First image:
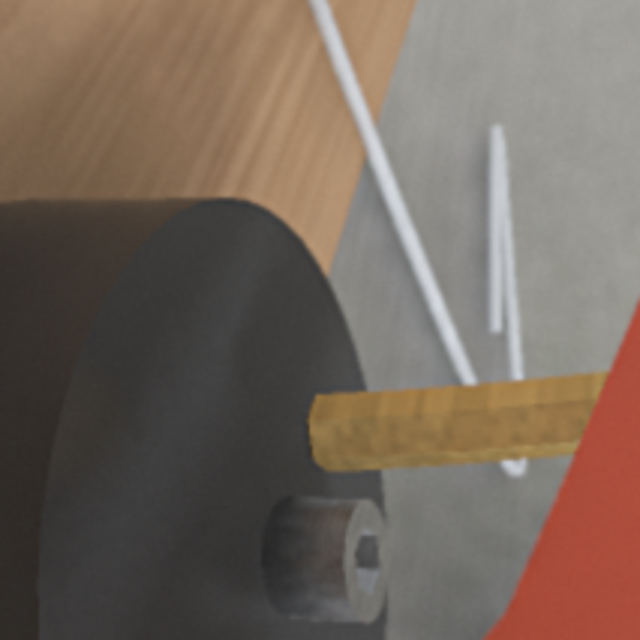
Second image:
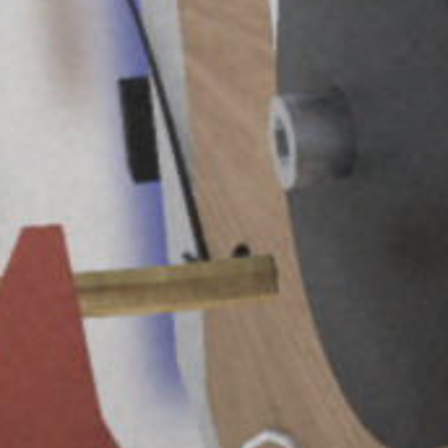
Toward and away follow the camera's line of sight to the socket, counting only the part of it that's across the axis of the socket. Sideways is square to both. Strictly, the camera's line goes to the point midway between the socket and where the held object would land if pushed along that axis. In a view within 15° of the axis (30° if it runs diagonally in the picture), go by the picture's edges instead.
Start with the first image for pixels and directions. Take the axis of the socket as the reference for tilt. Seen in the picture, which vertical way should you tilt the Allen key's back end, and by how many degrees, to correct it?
Down, 4°
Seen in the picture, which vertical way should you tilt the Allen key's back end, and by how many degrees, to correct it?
Down, 4°
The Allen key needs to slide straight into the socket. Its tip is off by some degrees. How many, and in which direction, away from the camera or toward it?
3 degrees, toward the camera.
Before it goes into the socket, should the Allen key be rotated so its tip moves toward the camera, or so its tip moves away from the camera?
It should be rotated so its tip moves away from the camera.
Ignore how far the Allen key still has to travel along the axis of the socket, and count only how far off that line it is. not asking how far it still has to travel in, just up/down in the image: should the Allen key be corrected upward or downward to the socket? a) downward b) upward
a
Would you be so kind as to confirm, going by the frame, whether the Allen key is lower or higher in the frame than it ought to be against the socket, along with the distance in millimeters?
Higher, 10.4 mm
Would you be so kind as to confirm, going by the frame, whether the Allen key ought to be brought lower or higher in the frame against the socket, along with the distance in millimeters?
Lower, 10.4 mm
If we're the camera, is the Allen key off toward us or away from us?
toward us
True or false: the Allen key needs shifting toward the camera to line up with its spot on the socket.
False
